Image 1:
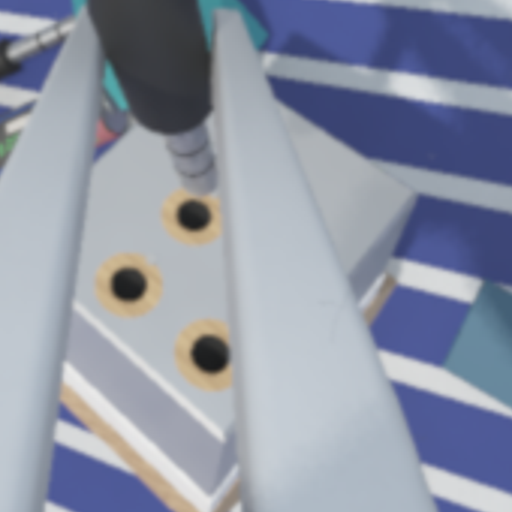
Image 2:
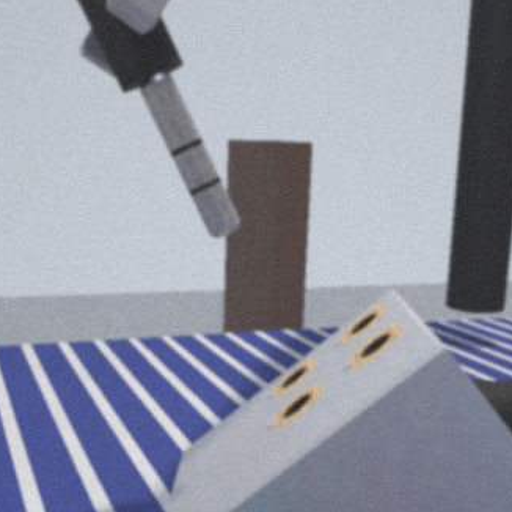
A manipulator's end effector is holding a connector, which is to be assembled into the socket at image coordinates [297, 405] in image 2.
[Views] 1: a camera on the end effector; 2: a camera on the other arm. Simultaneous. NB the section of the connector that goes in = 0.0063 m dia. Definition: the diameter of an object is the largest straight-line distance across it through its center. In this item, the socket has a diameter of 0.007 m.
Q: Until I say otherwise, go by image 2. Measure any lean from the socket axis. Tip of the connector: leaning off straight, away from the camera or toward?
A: Away

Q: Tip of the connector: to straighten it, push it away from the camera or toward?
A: Toward

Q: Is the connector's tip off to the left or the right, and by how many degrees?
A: The left, 14°

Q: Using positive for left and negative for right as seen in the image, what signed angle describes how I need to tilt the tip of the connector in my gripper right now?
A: -14°

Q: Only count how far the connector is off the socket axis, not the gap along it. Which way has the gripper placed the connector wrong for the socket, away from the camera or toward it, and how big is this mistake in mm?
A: Away from the camera, 5.7 mm.

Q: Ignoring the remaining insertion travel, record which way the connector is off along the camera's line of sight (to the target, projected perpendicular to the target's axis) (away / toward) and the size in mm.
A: Away, 5.7 mm

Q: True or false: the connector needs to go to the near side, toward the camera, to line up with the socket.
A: True

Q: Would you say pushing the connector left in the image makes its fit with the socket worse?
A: No
